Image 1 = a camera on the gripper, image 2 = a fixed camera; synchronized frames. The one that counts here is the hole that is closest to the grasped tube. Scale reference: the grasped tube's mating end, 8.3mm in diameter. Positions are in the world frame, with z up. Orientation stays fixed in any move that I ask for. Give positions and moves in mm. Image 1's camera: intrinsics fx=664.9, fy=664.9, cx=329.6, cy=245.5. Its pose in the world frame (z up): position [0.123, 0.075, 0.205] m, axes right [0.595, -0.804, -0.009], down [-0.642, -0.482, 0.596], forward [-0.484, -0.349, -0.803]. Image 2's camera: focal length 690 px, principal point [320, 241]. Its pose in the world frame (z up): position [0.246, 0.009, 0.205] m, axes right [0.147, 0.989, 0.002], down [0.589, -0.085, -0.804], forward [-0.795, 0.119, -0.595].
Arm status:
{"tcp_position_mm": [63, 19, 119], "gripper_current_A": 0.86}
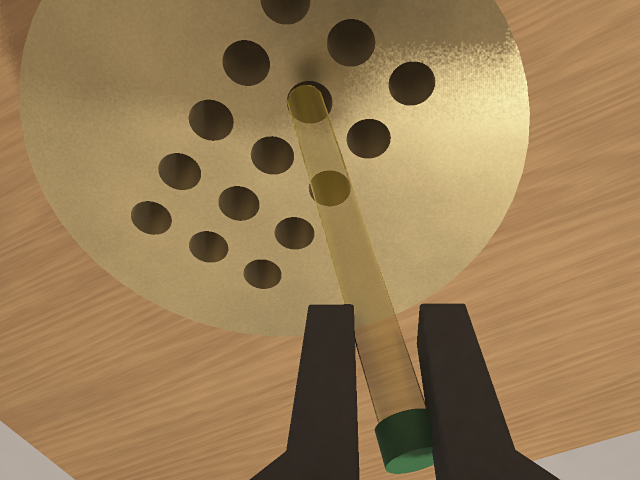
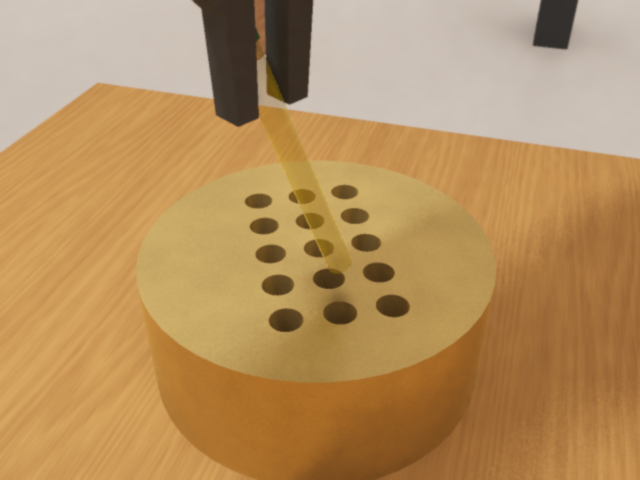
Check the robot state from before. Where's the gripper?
[63, 19, 119]
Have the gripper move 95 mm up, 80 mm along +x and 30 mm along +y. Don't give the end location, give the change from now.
[80, 30, 95]
